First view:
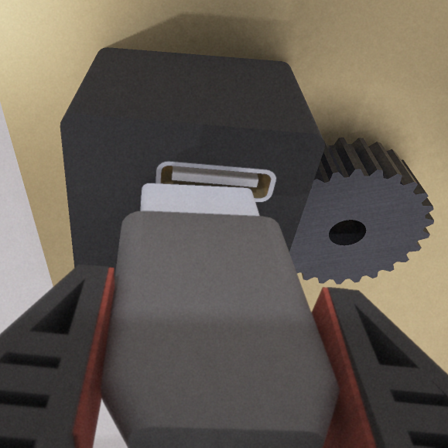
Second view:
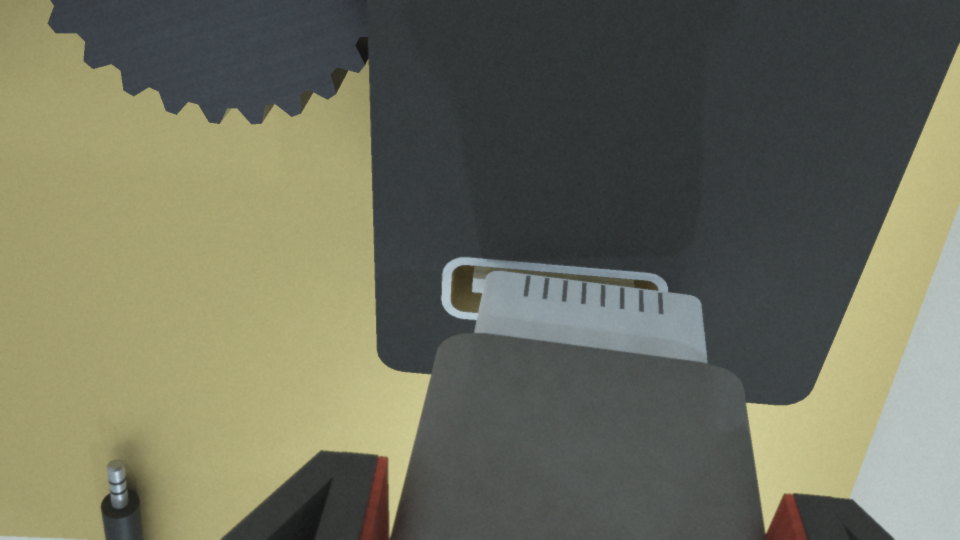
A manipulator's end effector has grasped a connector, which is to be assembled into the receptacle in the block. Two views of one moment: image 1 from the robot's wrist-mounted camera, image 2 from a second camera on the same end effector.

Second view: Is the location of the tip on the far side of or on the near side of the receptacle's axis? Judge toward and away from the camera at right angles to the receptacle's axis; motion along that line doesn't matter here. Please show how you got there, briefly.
The second view: tip at (589, 304), receptacle at (553, 296)
The first view: tip at (196, 197), receptacle at (214, 182)
Let g be the gap along the axis, d the offset away from the second view's camera, and s the offset to the right in the second view
s ≈ 4.2 mm
In the second view it looks 0.9 mm out along the axis: 0.61 g + 0.79 d - 0.03 s = 0.9
In the first view it looks 3.2 mm out along the axis: 0.61 g - 0.79 d - 0.01 s = 3.2
Solving: g = 3.5 mm, d = -1.4 mm
Answer: Near side
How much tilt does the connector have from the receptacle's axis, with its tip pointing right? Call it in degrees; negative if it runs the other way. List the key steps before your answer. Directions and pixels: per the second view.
Tip at (589, 304)
20 mm back along its center line: (582, 446)
If it were straight, that would be at (598, 437)
The difference has a component of 16.5 px left
At about 10.76 px/mm, that's 16.5 / 10.76 = 1.5 mm
Its back end leans asin(1.5 / 20) = 4° that way, so its tip points right
Answer: 4
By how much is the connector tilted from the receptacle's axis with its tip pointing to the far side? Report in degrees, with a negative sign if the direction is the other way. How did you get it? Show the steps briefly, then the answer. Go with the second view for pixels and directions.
If it were straight, the connector would be seen about 38° from end-on
It's seen about 42° from end-on
Its back end leans 42 - 38 = 4° to the far side, so its tip points to the near side
Answer: -4
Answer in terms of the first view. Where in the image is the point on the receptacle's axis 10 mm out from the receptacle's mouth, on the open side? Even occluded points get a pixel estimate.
(216, 212)
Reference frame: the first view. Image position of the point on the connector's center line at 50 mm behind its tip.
(225, 444)
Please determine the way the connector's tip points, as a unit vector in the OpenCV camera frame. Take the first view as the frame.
[0.00, -0.53, 0.85]
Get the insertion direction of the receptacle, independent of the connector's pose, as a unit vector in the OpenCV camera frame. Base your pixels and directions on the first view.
[0.07, -0.59, 0.81]
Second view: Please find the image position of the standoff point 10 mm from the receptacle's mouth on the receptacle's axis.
(553, 352)
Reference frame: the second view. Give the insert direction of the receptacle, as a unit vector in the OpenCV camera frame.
[0.07, -0.59, 0.81]
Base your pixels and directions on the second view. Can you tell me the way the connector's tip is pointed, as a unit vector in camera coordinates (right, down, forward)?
[0.14, -0.64, 0.76]
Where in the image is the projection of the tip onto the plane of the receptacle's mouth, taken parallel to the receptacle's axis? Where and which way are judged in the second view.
(588, 285)
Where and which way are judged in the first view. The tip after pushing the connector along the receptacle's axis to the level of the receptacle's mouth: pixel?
(196, 187)
